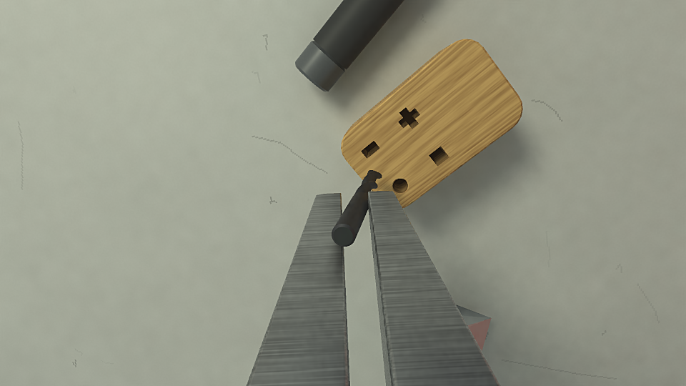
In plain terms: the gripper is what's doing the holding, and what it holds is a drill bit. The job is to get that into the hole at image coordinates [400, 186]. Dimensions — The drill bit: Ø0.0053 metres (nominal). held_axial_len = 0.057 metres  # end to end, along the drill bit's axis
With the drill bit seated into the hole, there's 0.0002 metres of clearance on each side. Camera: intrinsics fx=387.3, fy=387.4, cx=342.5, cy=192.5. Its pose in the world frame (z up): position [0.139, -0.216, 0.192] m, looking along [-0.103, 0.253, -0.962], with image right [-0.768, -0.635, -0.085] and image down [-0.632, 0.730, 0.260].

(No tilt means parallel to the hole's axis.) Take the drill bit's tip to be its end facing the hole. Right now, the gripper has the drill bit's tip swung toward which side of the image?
Right
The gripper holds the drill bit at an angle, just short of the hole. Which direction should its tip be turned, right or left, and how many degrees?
Left, 6 degrees
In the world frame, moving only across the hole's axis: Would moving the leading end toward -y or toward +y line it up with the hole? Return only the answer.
-y
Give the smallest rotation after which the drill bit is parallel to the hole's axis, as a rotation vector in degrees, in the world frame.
[5, -4, 0]
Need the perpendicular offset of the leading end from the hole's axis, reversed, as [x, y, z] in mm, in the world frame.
[-11.1, -1.5, 0.0]
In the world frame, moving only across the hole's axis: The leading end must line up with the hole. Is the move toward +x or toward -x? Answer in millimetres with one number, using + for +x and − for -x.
-11
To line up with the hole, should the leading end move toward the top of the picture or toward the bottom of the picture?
Down
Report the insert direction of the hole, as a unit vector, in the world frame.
[0.00, 0.00, -1.00]
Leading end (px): x=375, y=174
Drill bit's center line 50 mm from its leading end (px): x=349, y=224
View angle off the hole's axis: 14°
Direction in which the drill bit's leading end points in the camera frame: [0.20, -0.27, 0.94]
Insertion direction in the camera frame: [0.09, -0.26, 0.96]
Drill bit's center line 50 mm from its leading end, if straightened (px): x=373, y=221
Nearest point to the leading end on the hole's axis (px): x=401, y=191
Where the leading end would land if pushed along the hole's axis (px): x=375, y=169
